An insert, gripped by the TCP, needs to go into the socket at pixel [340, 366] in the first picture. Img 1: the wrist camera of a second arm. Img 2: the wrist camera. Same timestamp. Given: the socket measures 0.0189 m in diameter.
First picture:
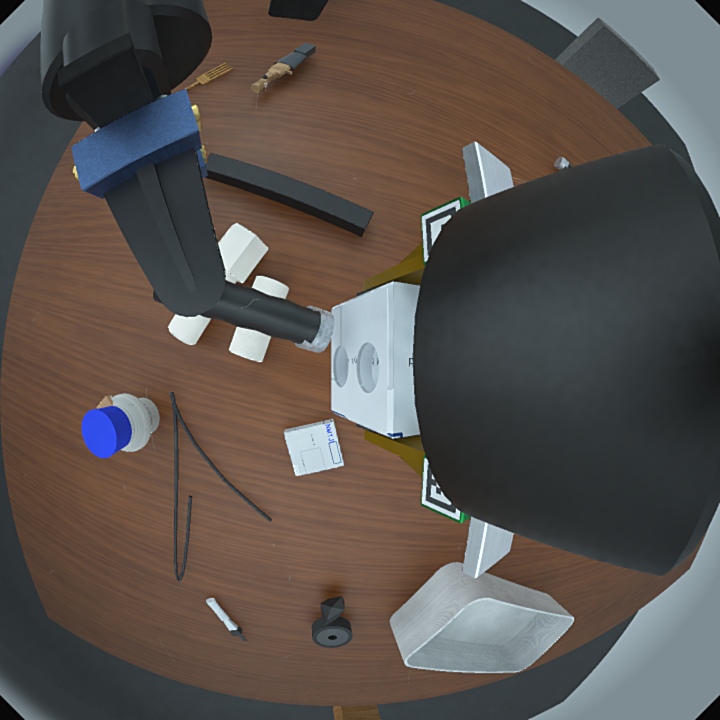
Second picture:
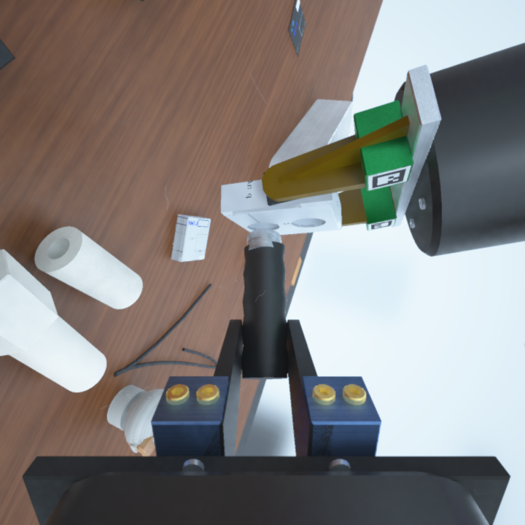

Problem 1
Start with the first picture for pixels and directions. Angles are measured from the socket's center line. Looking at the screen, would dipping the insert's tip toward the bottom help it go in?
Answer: No

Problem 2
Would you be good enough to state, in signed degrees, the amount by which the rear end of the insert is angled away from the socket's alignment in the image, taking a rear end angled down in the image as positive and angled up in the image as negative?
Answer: -15°

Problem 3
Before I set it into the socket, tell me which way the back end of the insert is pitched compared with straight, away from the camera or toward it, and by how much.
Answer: Toward the camera by 4°

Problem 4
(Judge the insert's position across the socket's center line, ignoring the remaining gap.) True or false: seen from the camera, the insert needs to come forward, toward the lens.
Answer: False

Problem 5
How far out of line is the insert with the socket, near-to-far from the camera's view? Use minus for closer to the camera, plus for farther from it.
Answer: -5 mm

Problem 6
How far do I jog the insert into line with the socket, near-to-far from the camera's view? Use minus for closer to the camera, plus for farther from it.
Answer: +5 mm

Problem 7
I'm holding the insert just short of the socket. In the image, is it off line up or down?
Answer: up

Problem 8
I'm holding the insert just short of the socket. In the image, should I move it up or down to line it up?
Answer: down

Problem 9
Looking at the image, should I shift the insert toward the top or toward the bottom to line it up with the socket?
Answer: Shift it toward the bottom of the image.
